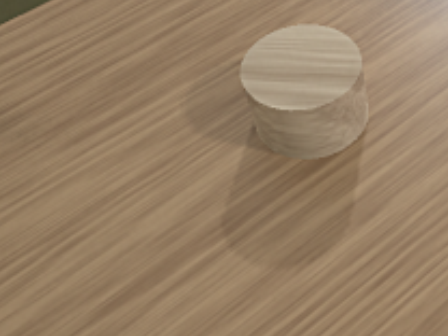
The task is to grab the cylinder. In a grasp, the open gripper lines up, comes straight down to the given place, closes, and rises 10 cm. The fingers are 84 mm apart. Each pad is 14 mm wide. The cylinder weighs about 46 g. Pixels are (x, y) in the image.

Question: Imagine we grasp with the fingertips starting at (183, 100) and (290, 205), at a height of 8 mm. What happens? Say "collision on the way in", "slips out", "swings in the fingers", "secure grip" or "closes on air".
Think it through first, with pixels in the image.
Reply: Way in: clear.
Between the pads: nothing. They close 7 mm to the side of it.
Answer: closes on air
